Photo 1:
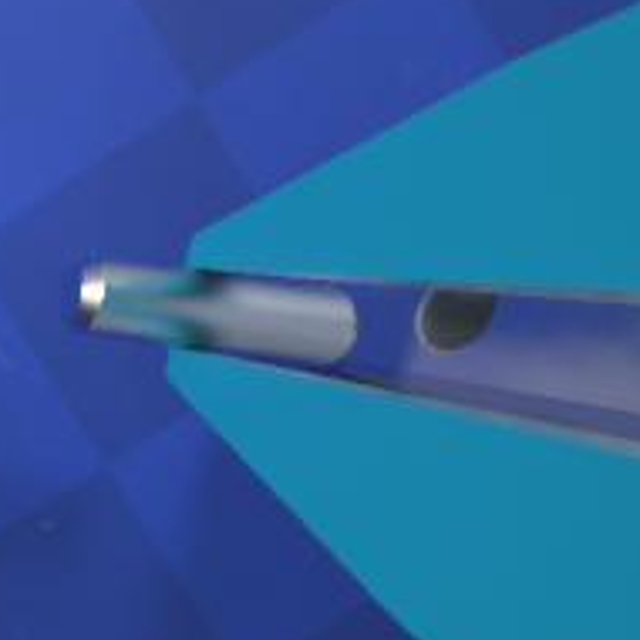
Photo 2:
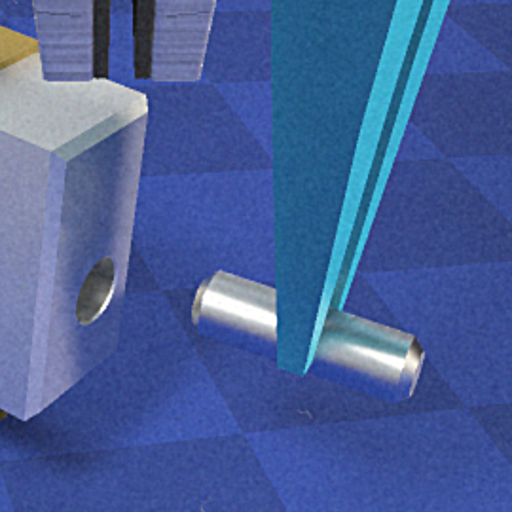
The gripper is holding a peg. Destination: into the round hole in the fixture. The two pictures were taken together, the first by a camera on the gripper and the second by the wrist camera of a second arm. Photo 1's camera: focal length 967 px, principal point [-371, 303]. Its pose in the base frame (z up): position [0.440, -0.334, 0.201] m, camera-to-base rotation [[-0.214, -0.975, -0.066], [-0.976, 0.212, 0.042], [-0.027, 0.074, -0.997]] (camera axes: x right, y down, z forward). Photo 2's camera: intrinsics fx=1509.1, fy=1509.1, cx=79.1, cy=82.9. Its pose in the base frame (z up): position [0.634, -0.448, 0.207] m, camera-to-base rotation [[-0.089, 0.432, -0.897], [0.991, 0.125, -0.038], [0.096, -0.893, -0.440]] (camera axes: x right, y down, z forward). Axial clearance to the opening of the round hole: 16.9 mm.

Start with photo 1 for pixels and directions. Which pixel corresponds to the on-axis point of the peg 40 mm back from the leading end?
[72, 291]
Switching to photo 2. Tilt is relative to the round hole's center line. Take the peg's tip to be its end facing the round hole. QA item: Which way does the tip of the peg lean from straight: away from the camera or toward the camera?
The tip leans 7° toward the camera.
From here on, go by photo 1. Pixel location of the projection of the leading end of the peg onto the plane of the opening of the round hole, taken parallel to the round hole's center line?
[445, 363]
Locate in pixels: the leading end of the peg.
[337, 329]
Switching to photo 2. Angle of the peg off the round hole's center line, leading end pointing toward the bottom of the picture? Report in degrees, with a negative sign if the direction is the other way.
6
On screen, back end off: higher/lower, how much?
Higher, 6°
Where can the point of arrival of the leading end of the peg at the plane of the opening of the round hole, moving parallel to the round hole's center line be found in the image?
[122, 263]
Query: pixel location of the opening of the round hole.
[97, 290]
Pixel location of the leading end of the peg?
[200, 299]
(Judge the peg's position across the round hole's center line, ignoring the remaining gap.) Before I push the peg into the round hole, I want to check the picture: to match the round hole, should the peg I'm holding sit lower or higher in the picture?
lower
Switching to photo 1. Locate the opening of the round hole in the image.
[454, 310]
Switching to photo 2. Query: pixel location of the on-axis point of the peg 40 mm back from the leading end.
[415, 373]
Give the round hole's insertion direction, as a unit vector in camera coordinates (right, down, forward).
[-0.82, -0.32, 0.48]
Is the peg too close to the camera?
No.
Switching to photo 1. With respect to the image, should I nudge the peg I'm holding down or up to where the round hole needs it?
up
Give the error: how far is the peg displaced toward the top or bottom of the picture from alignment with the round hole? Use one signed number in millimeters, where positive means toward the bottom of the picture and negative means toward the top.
+7.8 mm
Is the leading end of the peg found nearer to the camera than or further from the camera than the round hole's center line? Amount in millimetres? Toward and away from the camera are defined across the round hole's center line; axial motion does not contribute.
Nearer, 3.0 mm
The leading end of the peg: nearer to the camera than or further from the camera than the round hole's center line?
Nearer
